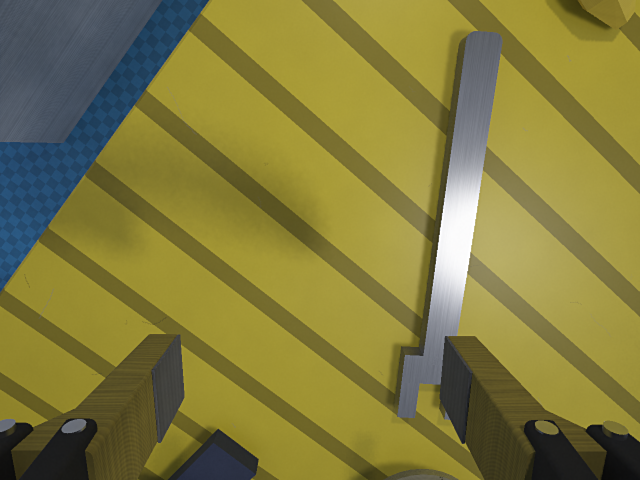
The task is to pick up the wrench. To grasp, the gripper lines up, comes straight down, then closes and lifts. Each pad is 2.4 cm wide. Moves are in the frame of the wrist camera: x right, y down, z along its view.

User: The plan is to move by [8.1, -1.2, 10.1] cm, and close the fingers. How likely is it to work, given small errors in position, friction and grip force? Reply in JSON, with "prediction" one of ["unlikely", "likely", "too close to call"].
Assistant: {"prediction": "likely"}
